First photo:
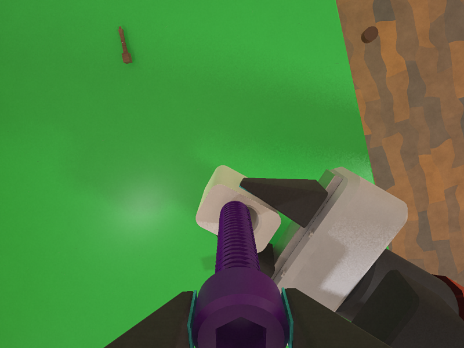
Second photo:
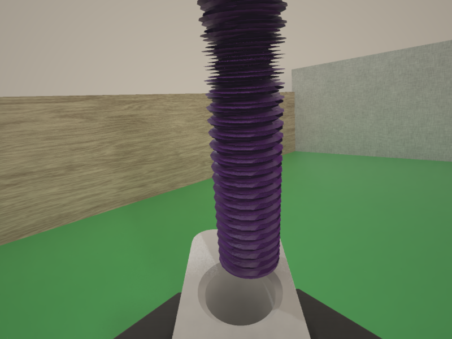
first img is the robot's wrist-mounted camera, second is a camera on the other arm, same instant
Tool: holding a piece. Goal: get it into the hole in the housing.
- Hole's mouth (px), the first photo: (243, 221)
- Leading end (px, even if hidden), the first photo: (234, 214)
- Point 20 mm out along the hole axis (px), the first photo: (244, 236)
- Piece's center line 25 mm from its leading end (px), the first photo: (235, 232)
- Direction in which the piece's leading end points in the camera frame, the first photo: [0.00, -0.27, 0.96]
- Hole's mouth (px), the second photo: (239, 287)
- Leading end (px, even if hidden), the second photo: (249, 257)
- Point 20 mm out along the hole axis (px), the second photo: (237, 232)
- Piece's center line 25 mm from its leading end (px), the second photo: (247, 189)
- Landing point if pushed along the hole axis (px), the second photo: (249, 266)
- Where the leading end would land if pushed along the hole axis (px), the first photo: (234, 211)

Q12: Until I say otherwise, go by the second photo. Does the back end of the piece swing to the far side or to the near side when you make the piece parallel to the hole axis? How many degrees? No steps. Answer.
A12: 1 deg to the far side

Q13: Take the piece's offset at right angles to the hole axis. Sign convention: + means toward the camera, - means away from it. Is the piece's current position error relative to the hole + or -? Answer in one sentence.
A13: The error is -.

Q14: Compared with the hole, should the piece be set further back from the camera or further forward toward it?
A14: Further forward
